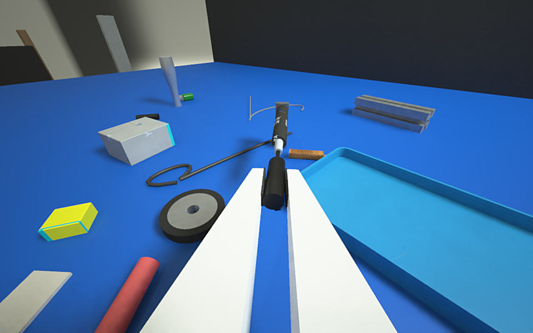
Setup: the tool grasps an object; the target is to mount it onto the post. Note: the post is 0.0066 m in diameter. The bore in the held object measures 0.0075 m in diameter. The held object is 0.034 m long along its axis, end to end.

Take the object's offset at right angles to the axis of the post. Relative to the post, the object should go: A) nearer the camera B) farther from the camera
B

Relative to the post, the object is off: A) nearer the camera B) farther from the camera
A

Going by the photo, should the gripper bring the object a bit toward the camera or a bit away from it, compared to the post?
A bit away from the camera, 6.6 mm.
